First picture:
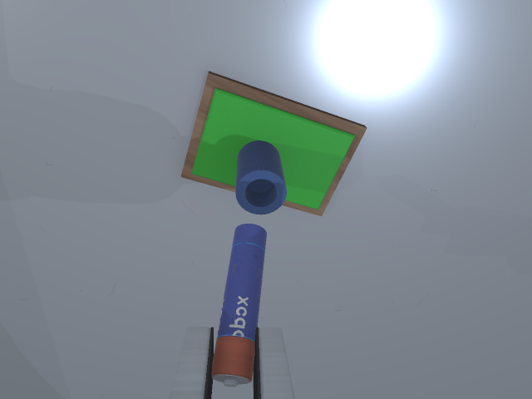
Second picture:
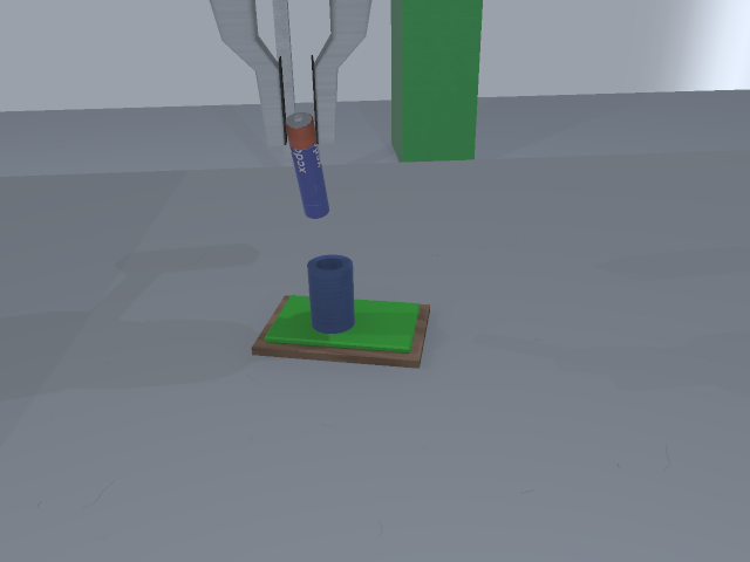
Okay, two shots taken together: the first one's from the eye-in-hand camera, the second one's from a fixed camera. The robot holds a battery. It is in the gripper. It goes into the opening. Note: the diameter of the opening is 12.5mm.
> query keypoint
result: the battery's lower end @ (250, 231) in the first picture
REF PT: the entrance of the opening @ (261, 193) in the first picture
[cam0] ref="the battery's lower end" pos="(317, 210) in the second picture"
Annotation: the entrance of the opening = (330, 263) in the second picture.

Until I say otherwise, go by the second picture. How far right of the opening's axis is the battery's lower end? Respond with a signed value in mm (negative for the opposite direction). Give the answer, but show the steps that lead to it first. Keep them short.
Tip at (317, 210), opening at (330, 263)
Gap along the axis ≈ 24.5 mm
Pushed straight in, it lands at (320, 264)
Its miss has a component of 9.8 px left
Scale that way ≈ 2.33 px/mm
Offset = 9.8 / 2.33 = 4.2 mm
Answer: -4.2
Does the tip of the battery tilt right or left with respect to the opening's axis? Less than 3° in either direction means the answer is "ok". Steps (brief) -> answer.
Tip at (317, 210)
30 mm back along its center line: (305, 151)
If it were straight, that would be at (312, 138)
The difference has a component of 8.0 px left
At about 2.61 px/mm, that's 8.0 / 2.61 = 3.1 mm
Its back end leans asin(3.1 / 30) = 6° that way, so its tip points right
Answer: Right
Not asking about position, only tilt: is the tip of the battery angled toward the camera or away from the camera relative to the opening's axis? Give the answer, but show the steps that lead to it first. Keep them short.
If it were straight, the battery would be seen about 70° from end-on
It's seen about 49° from end-on
Its back end leans 70 - 49 = 21° toward the camera, so its tip points away from the camera
Answer: Away
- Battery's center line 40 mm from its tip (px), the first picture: (233, 362)
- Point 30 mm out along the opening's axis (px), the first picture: (264, 241)
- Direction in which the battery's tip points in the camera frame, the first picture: [0.09, -0.79, 0.61]
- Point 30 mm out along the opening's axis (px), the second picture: (326, 197)
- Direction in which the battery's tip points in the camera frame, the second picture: [0.08, 0.66, 0.74]
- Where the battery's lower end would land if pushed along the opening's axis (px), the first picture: (250, 193)
